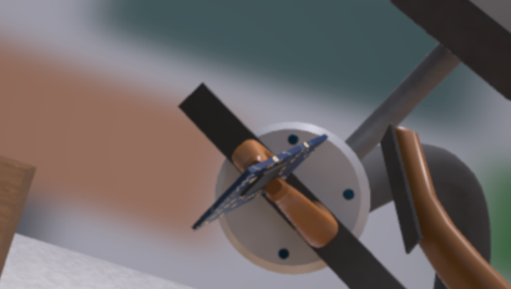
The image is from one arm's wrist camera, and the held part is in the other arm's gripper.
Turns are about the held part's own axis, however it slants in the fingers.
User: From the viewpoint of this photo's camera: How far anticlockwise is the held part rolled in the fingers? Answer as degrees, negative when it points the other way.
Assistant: -3
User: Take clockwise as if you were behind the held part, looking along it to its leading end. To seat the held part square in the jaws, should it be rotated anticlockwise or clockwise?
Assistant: clockwise
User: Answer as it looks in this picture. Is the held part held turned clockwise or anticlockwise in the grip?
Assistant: clockwise
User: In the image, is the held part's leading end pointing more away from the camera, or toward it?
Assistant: toward
